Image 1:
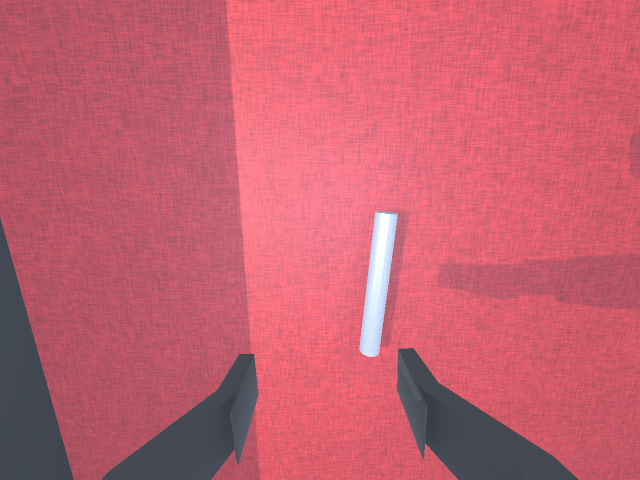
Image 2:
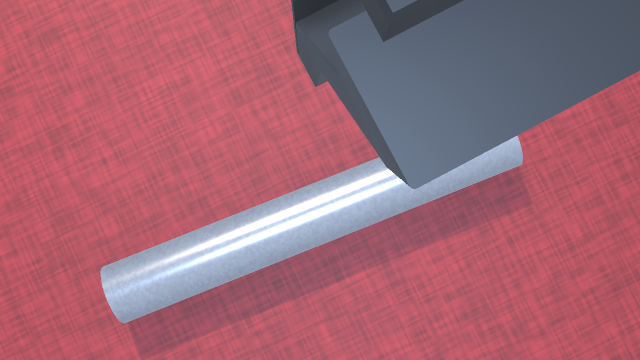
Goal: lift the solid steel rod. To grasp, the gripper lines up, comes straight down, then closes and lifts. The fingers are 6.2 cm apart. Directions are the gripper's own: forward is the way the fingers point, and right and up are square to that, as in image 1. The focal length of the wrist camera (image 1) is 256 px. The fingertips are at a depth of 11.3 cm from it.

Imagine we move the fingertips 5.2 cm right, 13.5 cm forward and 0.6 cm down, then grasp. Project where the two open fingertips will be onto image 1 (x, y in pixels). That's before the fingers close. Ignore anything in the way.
(344, 274) and (409, 272)

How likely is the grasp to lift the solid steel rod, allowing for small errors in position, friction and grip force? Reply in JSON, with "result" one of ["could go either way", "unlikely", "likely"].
{"result": "could go either way"}

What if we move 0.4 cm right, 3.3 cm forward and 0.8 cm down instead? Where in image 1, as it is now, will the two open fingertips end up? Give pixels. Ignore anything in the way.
(278, 344) and (386, 340)

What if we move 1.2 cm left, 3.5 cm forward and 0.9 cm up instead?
(249, 316) and (358, 312)

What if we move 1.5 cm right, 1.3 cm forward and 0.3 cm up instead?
(293, 347) and (420, 343)

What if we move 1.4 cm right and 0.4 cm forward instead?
(290, 367) and (427, 362)
